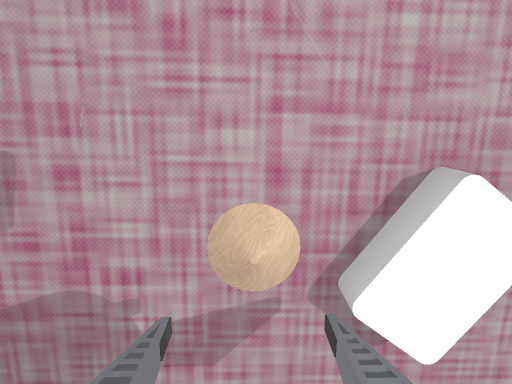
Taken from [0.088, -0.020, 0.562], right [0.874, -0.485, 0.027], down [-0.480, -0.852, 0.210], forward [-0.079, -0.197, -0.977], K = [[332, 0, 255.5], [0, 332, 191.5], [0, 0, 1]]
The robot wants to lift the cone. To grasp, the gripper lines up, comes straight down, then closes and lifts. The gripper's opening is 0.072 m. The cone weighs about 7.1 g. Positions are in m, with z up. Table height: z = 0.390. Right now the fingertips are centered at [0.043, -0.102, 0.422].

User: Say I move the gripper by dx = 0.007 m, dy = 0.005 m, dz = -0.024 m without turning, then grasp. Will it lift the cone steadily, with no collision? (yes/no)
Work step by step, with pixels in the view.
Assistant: Open fingertips: [188, 284] and [321, 282]
Their height above the table: 0.008 m
Way in: clear.
The fingers overlap it by 0.001 m from their tips.
They meet a corner or a slope.
That's too steep for friction to hold.
Answer: no
